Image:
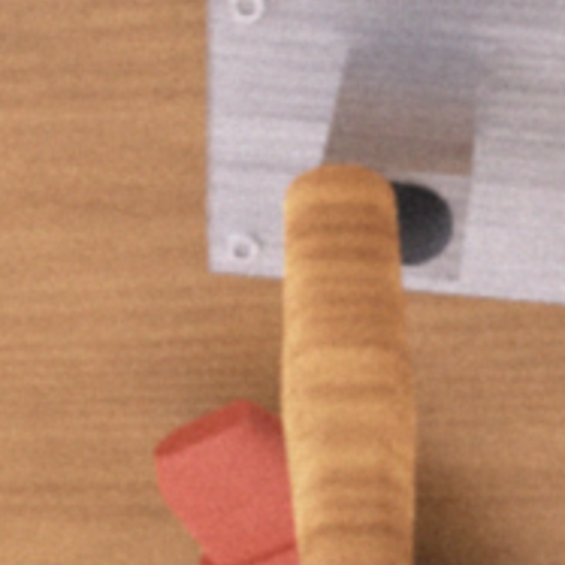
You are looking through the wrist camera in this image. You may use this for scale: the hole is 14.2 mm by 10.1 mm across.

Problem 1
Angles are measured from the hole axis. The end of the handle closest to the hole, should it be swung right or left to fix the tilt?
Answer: It should be swung right.
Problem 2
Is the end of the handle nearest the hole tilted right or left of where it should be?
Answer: left
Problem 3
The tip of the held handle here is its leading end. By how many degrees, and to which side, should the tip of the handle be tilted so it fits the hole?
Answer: 7° to the right
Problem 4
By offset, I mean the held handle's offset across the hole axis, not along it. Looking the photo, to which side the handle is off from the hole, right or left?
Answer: Left
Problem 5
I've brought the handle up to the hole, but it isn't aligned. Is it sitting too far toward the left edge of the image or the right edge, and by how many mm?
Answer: The left edge, 7 mm
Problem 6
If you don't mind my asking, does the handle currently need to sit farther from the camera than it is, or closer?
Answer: farther
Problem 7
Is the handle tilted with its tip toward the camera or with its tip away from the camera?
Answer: It's tilted 4° with its tip toward the camera.
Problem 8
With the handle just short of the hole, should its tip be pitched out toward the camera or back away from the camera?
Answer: Back away from the camera
